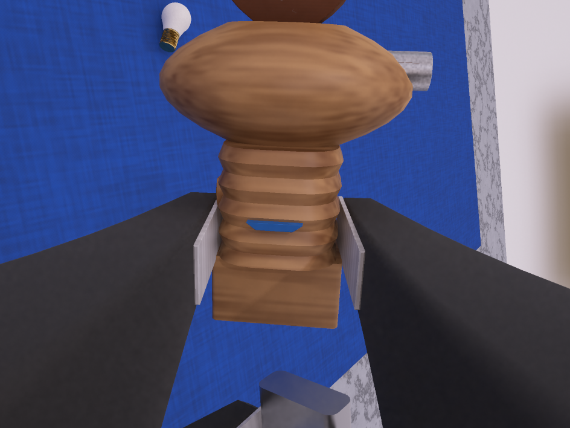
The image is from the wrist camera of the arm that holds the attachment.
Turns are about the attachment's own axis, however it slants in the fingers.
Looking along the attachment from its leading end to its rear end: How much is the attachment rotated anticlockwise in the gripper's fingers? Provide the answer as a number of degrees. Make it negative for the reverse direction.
5

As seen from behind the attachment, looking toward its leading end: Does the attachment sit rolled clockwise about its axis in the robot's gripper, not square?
Yes
